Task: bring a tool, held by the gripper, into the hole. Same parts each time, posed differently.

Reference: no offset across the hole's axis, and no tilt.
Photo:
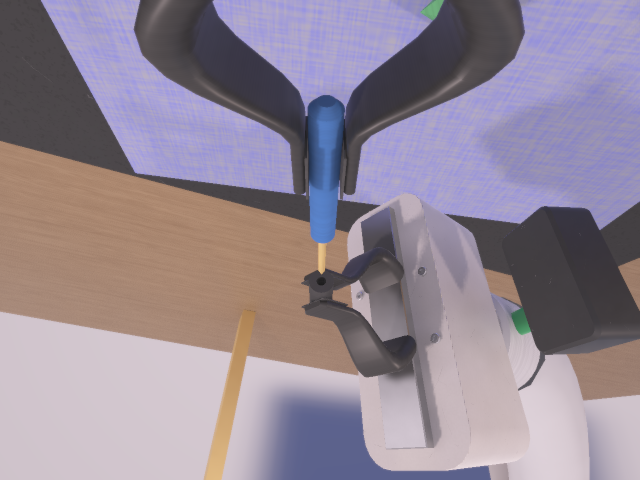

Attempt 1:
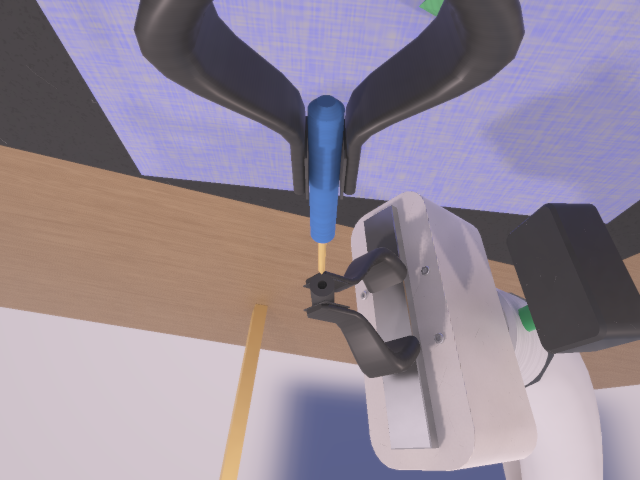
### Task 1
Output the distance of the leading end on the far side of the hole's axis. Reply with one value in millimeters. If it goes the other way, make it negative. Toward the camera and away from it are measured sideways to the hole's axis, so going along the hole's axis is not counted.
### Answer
+1

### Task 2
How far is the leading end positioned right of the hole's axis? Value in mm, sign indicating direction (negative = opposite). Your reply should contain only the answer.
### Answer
0

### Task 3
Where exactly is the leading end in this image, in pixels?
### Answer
(321, 273)

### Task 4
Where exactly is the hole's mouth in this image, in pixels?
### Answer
(322, 284)

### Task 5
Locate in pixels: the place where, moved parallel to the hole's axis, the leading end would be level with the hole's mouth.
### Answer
(322, 281)

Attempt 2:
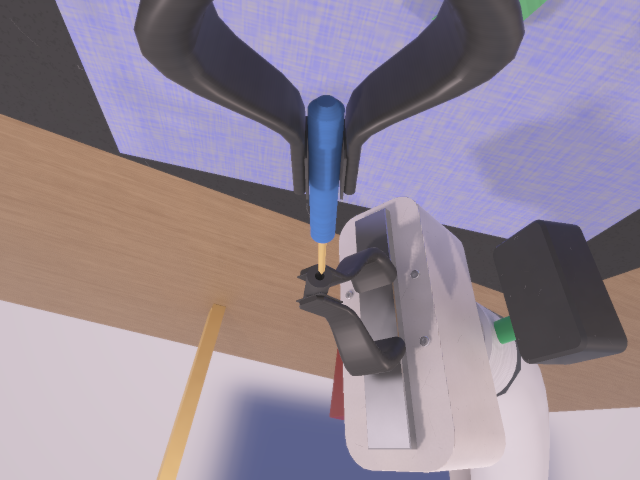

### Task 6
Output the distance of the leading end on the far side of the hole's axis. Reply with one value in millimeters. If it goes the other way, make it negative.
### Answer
-1

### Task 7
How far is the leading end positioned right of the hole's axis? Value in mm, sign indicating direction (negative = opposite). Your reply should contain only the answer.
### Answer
+1

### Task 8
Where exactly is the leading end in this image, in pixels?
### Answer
(321, 273)

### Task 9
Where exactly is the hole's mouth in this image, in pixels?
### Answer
(319, 276)

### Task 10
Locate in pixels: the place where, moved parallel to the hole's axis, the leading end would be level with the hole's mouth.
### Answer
(320, 278)
